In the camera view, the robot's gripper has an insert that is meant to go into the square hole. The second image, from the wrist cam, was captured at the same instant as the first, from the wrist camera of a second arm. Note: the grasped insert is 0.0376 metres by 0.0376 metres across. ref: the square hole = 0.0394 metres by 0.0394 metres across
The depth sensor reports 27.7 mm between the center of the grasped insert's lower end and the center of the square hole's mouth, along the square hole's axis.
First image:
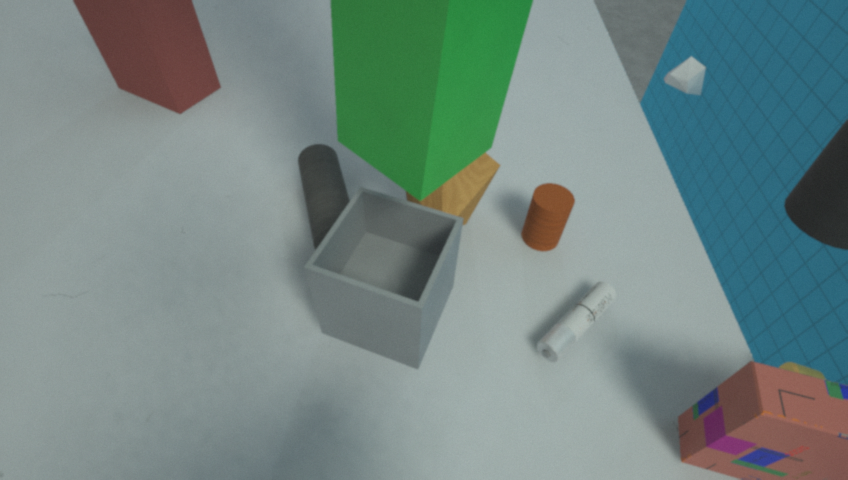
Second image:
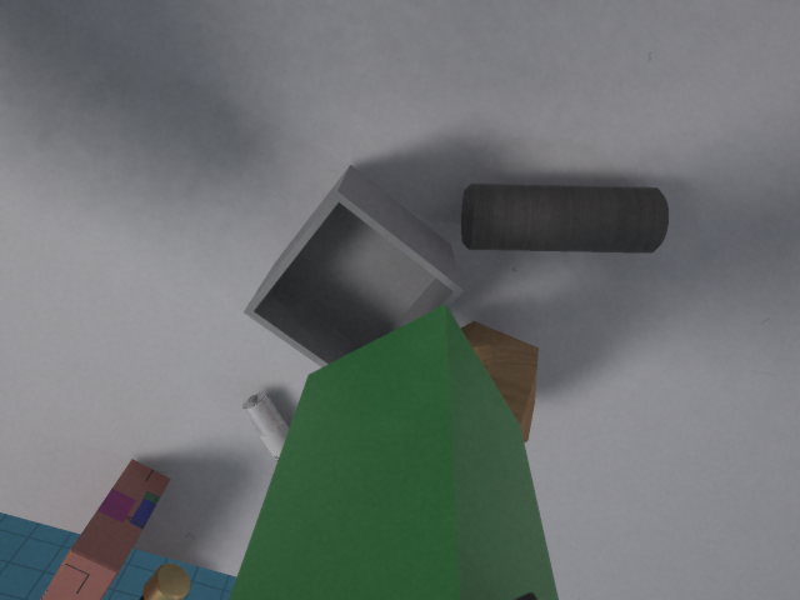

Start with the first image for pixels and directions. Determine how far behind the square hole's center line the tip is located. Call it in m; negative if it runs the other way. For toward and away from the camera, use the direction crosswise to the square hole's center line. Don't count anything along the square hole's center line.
0.020
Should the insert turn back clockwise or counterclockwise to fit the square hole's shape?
counterclockwise
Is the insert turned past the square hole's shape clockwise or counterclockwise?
clockwise
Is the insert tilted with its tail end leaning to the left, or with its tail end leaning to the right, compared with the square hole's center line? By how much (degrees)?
4 degrees right
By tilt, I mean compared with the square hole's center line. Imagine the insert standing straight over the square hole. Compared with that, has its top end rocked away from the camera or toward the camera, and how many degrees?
Toward the camera, 2 degrees.
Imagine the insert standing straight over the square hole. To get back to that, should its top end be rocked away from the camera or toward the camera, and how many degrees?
Away from the camera, 2 degrees.
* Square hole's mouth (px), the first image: (387, 241)
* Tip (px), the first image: (416, 144)
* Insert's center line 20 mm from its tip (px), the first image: (422, 94)
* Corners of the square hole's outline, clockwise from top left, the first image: (362, 191), (456, 220), (418, 301), (312, 264)
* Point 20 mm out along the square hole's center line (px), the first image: (386, 202)
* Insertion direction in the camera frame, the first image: [-0.04, 0.64, 0.77]
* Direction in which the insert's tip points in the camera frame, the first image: [-0.11, 0.61, 0.78]
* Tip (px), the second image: (415, 400)
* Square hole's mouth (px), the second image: (352, 301)
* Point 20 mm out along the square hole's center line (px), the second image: (347, 330)
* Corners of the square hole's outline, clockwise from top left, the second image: (338, 201), (453, 291), (365, 390), (253, 311)
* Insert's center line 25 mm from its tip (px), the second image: (412, 467)
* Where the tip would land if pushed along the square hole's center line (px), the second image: (413, 351)
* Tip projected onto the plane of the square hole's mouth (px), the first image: (414, 201)
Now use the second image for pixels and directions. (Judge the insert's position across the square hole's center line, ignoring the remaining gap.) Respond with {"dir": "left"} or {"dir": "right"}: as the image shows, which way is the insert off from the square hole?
{"dir": "right"}
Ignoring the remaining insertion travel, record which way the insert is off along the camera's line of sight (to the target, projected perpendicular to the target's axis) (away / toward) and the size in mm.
Away, 14 mm
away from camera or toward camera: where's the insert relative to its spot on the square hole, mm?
away from camera, 14 mm
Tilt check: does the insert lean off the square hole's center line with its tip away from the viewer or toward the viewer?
Toward
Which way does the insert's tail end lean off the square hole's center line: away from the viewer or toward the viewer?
Away
